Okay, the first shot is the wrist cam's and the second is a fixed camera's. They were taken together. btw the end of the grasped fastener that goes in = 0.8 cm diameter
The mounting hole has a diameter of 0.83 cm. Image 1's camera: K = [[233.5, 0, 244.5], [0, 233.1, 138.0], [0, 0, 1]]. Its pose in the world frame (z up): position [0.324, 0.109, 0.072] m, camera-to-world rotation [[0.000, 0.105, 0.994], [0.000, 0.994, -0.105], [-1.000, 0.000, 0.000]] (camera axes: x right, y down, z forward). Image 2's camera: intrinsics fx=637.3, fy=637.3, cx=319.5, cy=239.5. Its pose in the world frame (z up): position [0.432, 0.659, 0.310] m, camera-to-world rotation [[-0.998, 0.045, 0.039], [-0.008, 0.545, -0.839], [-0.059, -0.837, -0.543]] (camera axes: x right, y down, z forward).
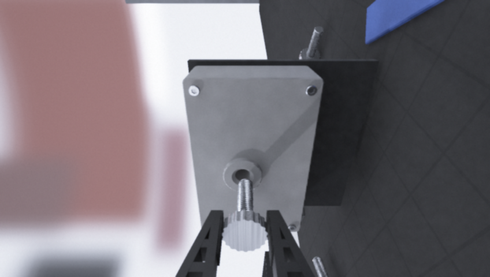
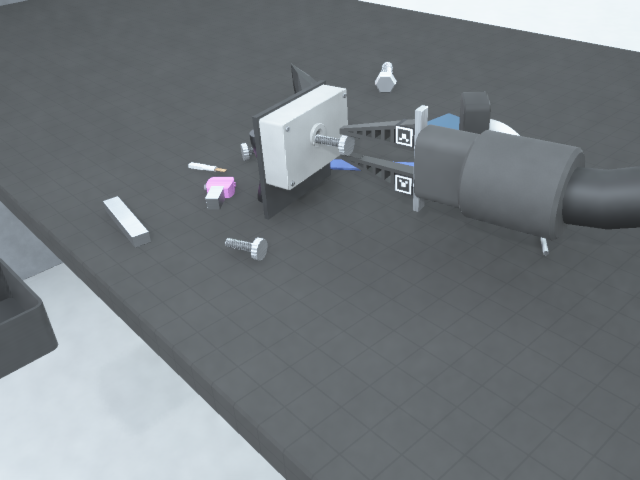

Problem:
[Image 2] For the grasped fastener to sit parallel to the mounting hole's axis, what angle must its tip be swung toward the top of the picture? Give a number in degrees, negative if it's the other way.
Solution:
2
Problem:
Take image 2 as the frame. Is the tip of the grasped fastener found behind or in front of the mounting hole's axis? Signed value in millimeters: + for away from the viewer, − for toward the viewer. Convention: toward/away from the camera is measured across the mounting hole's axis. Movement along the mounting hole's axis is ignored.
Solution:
-3.2
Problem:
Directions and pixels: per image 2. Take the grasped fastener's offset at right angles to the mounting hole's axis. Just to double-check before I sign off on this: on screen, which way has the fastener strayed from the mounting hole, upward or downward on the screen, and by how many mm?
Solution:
Downward, 3.7 mm
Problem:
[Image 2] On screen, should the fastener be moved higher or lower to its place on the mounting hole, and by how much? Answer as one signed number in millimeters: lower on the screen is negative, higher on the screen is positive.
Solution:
+3.7 mm
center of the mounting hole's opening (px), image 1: [242, 177]
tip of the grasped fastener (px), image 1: [245, 184]
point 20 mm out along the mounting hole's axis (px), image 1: [242, 204]
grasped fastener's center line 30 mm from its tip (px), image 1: [244, 227]
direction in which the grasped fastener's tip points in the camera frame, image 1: [0.02, -0.45, 0.89]
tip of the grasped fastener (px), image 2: [316, 138]
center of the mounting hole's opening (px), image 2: [319, 135]
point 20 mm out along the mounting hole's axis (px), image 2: [337, 139]
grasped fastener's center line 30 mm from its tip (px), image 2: [344, 144]
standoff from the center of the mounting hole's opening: 0.3 mm
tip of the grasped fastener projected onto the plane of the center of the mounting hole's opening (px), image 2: [316, 138]
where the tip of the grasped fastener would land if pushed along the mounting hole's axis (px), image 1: [245, 183]
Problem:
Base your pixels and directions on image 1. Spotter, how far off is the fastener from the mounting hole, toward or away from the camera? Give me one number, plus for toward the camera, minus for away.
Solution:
-4.5 mm
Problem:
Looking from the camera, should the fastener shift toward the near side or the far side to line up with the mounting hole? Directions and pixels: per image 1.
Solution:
Near side
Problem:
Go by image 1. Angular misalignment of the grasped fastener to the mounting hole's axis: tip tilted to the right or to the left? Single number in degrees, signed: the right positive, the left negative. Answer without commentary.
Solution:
1
